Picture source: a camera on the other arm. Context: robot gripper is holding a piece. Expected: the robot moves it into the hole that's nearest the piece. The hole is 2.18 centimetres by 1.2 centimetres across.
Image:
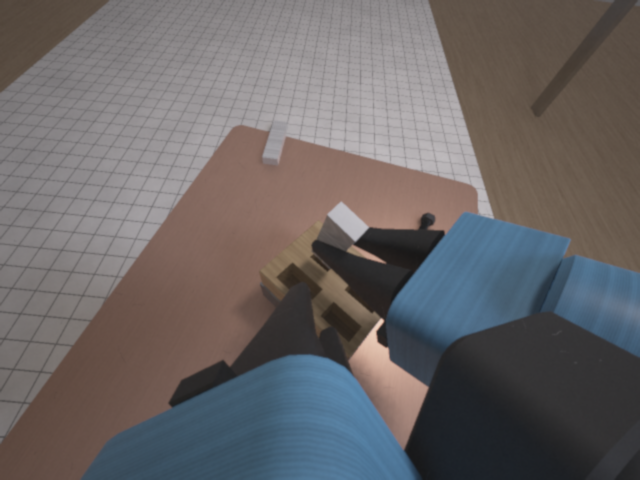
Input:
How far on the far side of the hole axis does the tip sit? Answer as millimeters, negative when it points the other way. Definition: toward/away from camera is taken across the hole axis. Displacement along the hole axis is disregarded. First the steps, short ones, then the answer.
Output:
Tip at (325, 255), hole at (323, 260)
Gap along the axis ≈ 19.3 mm
Pushed straight in, it lands at (323, 265)
Its miss has a component of 4.9 px closer to the camera
Scale that way ≈ 0.99 px/mm
Offset = 4.9 / 0.99 = 4.9 mm
=> -4.9
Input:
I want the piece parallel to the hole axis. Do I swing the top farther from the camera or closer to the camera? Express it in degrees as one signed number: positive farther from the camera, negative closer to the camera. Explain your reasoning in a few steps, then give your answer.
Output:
Tip at (325, 255)
50 mm back along its center line: (336, 238)
If it were straight, that would be at (331, 221)
The difference has a component of 13.9 px closer to the camera
At about 1.22 px/mm, that's 13.9 / 1.22 = 11.4 mm
Its top leans asin(11.4 / 50) = 13° that way, so its tip points farther from the camera
=> 13
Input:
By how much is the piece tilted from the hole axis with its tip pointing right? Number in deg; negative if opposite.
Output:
-6
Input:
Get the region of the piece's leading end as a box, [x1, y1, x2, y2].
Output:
[311, 241, 338, 269]
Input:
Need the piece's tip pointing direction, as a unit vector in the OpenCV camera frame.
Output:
[-0.14, 0.29, 0.95]
